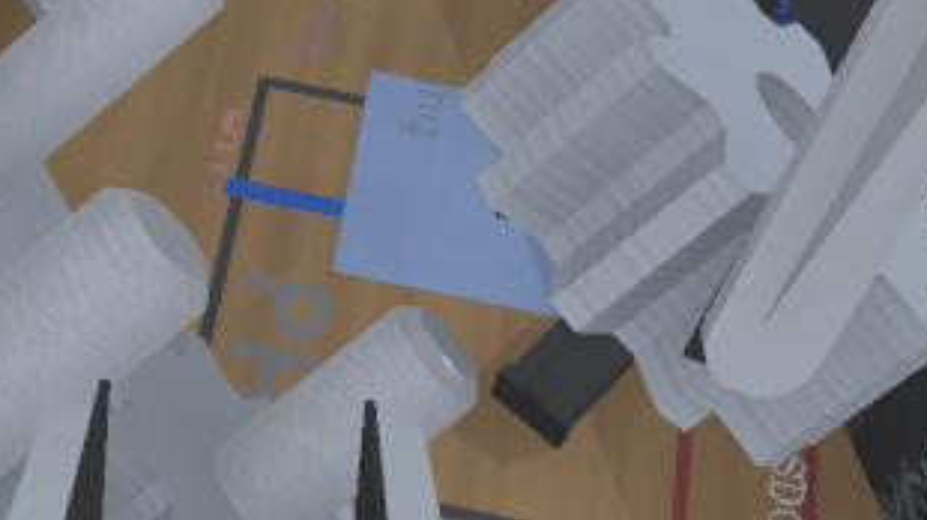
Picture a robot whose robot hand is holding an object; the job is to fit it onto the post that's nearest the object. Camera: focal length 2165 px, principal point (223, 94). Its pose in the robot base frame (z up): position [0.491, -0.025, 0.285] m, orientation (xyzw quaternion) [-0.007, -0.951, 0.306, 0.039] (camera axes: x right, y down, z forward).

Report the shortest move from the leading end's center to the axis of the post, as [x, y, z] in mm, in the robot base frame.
[4.1, -2.1, 3.6]

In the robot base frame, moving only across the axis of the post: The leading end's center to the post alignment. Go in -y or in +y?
-y

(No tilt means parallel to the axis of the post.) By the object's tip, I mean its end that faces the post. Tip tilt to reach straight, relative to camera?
13° toward the camera.

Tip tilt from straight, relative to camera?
13° away from the camera.

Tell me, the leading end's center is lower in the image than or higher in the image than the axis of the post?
Lower

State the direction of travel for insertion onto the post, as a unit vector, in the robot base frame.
[0.71, 0.34, -0.61]

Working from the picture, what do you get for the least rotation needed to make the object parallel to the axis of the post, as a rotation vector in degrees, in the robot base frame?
[7, -11, 3]

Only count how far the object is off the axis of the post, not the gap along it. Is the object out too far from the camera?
Yes

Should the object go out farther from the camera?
No

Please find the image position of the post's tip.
(449, 344)

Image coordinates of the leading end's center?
(641, 253)

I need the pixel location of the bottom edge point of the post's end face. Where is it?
(477, 380)

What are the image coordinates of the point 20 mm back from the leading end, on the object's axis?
(780, 142)

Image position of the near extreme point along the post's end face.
(440, 350)

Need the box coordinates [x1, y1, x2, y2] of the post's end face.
[420, 308, 478, 380]

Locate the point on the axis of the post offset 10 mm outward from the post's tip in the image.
(519, 290)

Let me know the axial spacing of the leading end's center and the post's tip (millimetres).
23 mm

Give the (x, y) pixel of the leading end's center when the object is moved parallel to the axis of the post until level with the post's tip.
(482, 376)
